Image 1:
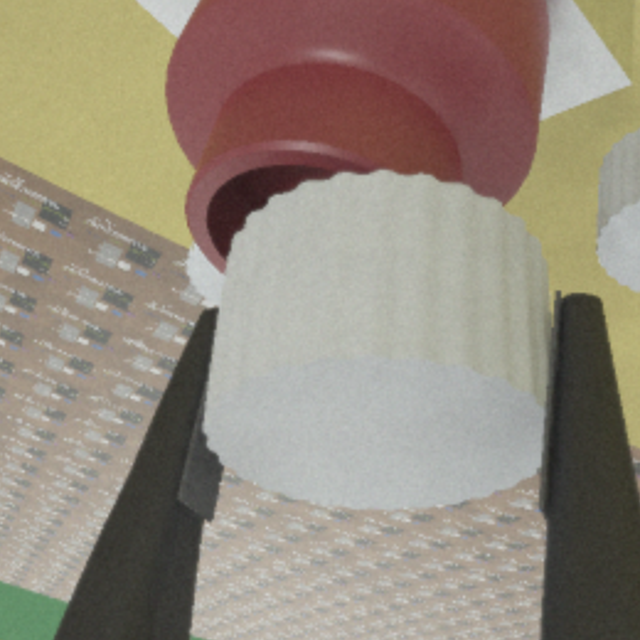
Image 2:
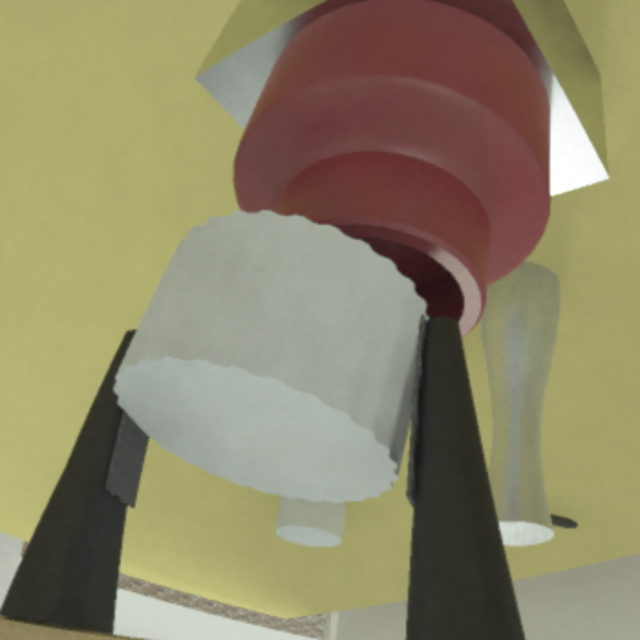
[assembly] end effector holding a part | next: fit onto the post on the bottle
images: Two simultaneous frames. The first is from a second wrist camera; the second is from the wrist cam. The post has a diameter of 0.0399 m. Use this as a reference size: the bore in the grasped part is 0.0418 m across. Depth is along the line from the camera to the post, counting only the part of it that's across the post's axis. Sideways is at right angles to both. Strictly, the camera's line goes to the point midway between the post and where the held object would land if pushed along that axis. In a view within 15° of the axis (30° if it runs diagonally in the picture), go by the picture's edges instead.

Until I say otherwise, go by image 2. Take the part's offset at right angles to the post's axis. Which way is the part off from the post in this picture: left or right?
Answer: left
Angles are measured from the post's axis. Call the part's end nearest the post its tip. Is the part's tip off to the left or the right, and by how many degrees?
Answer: The right, 6°
